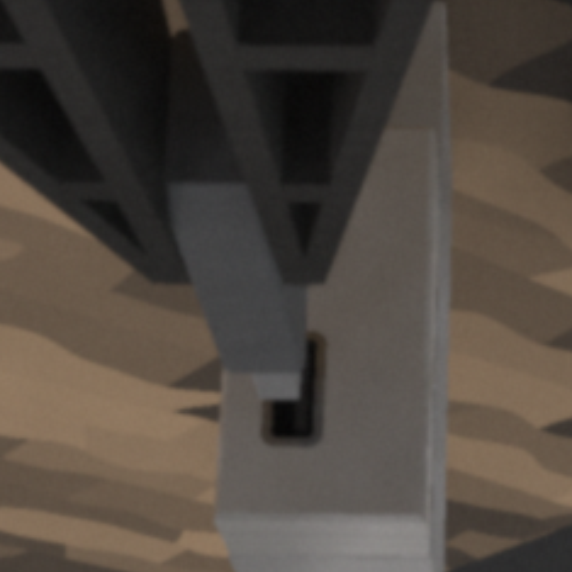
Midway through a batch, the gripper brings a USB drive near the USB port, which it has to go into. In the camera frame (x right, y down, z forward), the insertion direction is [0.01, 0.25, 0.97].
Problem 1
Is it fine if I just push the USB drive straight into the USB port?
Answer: Yes. It's lined up and straight, so slide it straight in.
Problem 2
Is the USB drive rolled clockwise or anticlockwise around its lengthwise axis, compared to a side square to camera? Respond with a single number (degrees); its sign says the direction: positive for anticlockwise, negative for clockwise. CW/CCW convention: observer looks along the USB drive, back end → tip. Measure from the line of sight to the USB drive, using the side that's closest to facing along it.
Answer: -17
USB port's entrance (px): (294, 388)
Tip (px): (281, 350)
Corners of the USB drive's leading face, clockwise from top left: (264, 301), (304, 301), (299, 400), (259, 399)
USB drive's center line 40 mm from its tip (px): (226, 156)
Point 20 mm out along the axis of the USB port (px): (272, 311)
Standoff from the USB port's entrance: 10.4 mm
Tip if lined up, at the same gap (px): (283, 350)
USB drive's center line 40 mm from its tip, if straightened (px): (228, 157)
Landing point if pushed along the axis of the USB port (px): (292, 388)
